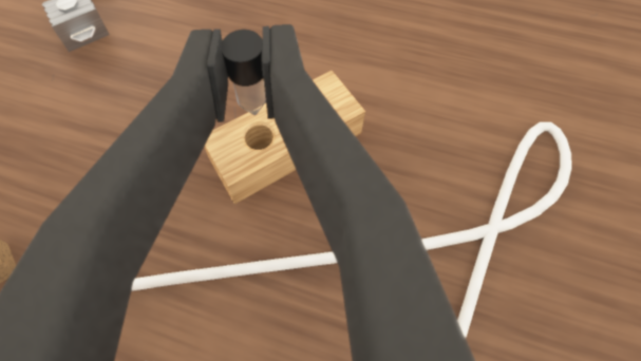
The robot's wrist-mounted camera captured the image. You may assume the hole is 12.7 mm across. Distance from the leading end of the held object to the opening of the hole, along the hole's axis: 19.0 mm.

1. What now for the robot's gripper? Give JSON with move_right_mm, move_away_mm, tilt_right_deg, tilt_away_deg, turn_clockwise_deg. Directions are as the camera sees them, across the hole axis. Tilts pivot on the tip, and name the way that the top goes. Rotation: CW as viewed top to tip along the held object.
{"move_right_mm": -0.1, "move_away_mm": -0.3, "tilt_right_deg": 0, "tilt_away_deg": 0, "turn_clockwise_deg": 0}

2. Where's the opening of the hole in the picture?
[258, 135]

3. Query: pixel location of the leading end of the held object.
[254, 112]

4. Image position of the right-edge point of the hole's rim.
[272, 133]

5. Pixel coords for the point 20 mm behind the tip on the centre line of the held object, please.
[249, 83]

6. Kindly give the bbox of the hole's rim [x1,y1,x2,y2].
[244, 123, 273, 148]

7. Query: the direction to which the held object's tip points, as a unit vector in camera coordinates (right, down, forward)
[0.03, 0.56, 0.83]

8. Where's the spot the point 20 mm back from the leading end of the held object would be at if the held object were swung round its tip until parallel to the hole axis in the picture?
[249, 83]

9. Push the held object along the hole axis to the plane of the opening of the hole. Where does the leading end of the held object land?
[258, 135]
